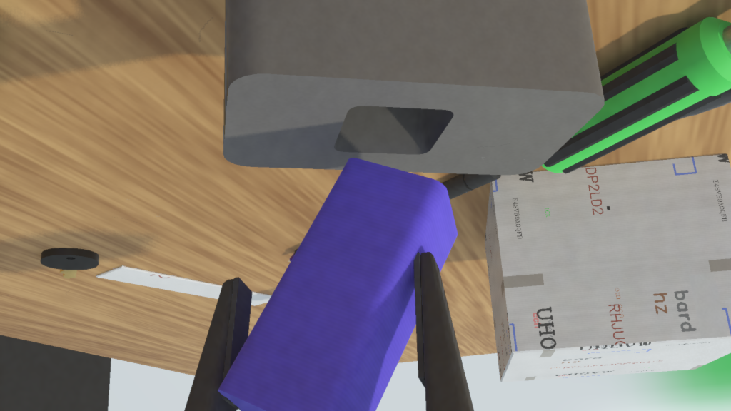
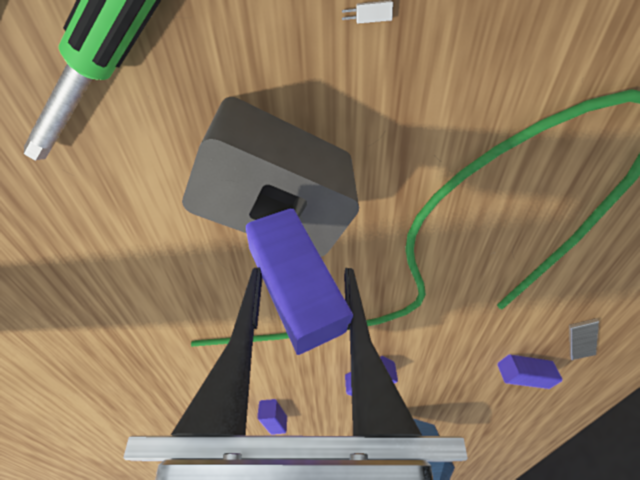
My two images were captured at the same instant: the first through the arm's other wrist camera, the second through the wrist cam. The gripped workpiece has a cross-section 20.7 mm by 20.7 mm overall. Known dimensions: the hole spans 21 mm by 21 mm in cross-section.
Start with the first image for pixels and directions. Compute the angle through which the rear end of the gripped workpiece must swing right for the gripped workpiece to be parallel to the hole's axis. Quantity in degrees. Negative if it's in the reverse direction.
28

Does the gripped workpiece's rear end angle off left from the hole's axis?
Yes

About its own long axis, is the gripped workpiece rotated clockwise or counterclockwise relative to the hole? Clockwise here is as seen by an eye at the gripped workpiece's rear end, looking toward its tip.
Counterclockwise

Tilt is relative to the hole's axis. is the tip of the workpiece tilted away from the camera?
yes

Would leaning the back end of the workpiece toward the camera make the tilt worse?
Yes
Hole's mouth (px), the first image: (391, 132)
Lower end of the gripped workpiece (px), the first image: (403, 198)
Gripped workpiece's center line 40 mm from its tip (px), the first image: (309, 383)
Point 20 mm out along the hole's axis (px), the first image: (398, 225)
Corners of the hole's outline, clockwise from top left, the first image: (350, 105), (457, 110), (427, 155), (331, 151)
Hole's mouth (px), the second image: (277, 209)
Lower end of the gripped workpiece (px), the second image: (271, 230)
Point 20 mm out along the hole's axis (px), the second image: (274, 239)
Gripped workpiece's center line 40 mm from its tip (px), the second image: (313, 313)
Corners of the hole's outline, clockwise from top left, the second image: (264, 182), (309, 201), (289, 232), (247, 217)
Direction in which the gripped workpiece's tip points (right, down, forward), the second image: [-0.44, -0.76, 0.47]
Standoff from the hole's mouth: 1.46 cm
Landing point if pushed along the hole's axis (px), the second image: (274, 208)
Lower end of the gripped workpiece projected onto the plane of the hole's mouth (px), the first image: (398, 131)

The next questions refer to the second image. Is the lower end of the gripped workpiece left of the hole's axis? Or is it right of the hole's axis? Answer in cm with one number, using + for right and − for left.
-0.14

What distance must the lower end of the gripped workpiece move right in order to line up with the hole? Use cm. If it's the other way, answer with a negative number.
0.14
